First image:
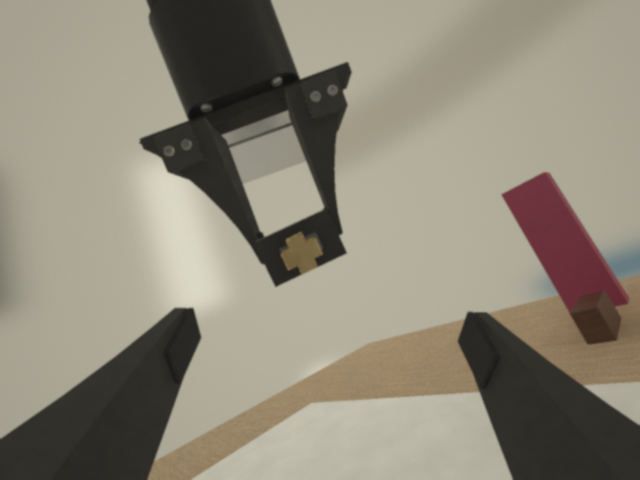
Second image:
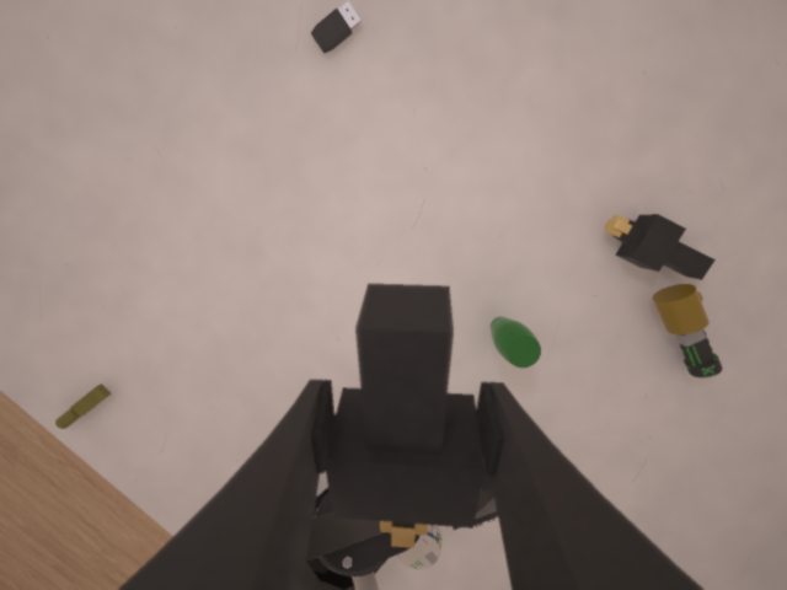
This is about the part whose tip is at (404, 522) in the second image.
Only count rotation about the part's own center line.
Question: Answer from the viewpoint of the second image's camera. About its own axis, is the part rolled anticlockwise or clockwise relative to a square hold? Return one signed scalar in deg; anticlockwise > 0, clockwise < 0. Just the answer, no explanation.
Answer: -4

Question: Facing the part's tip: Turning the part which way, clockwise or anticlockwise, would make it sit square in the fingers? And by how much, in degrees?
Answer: clockwise, 4 degrees
